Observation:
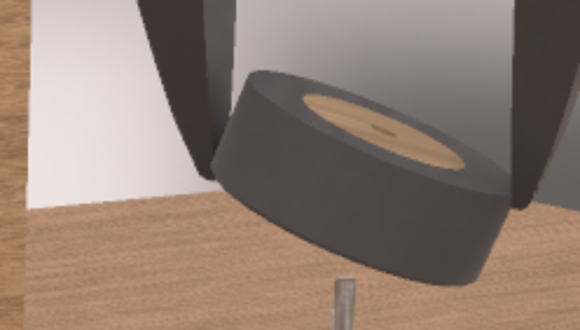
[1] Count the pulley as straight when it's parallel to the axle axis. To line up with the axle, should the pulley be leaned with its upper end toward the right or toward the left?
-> Its upper end should be leaned toward the left.

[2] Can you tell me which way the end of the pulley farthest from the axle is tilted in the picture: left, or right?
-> Right

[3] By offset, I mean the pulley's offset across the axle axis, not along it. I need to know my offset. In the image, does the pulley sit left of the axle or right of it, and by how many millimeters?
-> Left of it, 1 mm

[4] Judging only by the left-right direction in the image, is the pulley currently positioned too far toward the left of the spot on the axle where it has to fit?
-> Yes

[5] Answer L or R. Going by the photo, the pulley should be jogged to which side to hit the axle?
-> R

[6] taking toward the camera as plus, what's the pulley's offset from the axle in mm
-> -5 mm

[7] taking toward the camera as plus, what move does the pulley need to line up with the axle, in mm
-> +5 mm

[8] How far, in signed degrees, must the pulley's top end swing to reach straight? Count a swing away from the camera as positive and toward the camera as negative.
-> +3°
